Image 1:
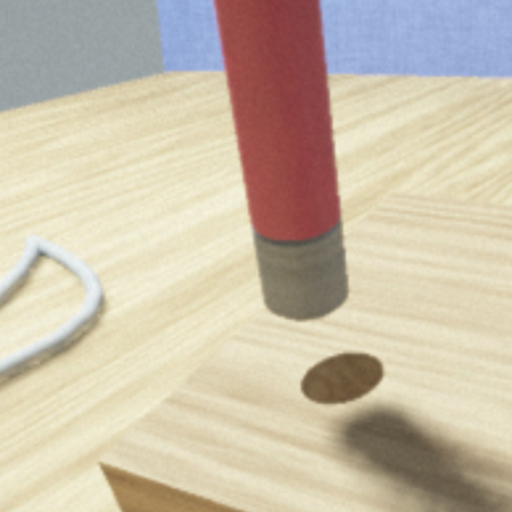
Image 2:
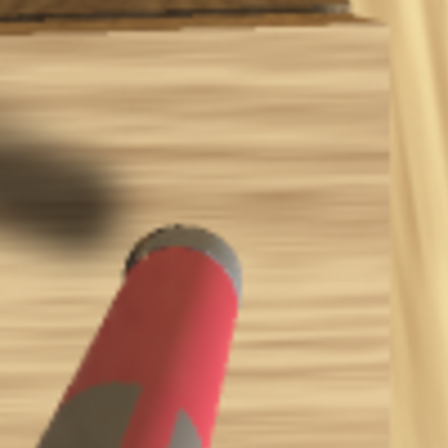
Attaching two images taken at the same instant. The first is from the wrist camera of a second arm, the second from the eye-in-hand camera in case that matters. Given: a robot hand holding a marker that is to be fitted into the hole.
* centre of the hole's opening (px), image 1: [342, 377]
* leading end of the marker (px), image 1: [306, 299]
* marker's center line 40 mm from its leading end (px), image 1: [272, 39]
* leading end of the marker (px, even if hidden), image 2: [187, 279]
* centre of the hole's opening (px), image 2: [178, 279]
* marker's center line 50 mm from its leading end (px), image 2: [149, 386]
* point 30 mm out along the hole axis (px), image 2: [200, 329]
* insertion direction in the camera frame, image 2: [0.00, -0.15, 0.99]
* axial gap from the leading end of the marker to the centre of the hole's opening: 17 mm
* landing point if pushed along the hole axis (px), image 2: [175, 254]
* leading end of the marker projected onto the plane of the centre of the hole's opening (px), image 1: [332, 389]
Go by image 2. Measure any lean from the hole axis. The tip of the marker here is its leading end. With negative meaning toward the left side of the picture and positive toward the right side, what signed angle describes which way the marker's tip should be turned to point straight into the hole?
-8.9°
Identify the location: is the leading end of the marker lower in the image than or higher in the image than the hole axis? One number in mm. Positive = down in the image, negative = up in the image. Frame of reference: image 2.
-3
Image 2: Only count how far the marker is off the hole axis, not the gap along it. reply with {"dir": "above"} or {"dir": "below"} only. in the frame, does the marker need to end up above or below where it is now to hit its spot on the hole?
{"dir": "below"}
